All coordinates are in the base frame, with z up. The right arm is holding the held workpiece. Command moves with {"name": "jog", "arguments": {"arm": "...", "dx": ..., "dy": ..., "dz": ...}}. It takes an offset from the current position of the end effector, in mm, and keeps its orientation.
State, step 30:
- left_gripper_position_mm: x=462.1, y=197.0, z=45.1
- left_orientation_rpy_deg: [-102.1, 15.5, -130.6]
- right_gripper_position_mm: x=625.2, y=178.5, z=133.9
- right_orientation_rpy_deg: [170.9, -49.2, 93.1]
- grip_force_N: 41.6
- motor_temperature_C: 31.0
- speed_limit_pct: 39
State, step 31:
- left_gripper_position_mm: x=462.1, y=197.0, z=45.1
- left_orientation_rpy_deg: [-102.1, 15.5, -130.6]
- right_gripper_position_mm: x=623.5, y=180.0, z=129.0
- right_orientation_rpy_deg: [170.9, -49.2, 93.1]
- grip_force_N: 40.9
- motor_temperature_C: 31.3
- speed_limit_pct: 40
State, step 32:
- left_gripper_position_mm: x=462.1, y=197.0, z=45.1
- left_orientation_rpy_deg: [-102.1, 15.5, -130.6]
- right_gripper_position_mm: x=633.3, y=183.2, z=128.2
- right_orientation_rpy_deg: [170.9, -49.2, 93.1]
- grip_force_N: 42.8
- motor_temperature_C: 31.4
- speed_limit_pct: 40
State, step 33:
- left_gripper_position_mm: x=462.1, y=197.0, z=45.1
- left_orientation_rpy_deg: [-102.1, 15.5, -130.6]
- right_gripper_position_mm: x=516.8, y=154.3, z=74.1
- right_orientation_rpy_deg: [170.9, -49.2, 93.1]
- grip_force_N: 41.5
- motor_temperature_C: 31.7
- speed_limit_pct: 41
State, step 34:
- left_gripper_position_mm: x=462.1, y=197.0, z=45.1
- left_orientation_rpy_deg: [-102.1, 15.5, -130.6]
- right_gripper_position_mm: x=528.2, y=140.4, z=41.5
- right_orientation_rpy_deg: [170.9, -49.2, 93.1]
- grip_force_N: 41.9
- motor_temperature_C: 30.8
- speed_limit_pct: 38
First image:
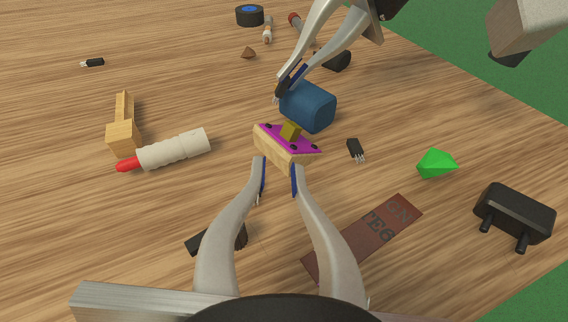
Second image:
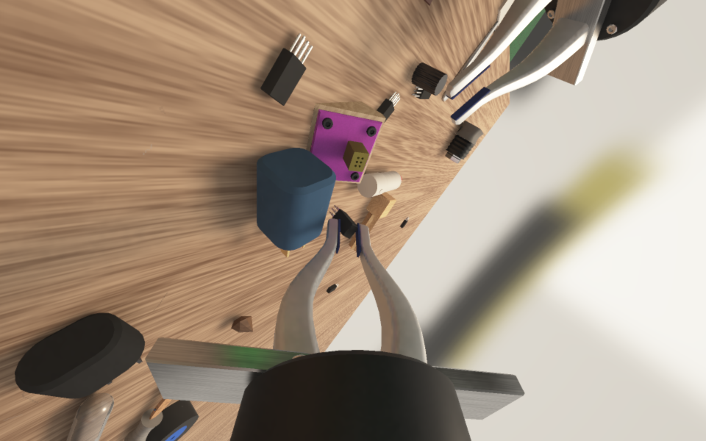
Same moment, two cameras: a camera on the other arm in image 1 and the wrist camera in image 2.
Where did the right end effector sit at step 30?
x=625.2, y=178.5, z=133.9
